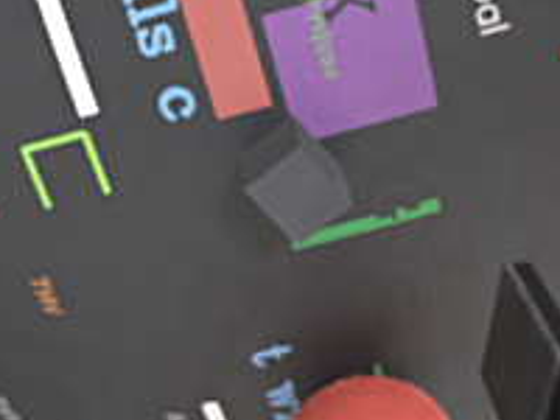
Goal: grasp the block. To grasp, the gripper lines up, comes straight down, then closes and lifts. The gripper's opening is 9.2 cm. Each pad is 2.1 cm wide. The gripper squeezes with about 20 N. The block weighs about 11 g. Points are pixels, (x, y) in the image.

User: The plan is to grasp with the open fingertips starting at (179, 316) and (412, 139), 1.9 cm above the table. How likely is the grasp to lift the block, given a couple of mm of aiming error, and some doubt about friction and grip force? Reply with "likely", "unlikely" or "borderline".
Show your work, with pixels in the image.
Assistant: Way in: clear.
The fingers overlap it by 0.6 cm from their tips.
Width at the pads: 1.9 cm
Once gripped, the pads press on it head-on.
Weight: about 11 g
Center of mass: (296, 178), 0.8 cm horizontally from the middle of where it's gripped
The pads can hold that.
Answer: likely
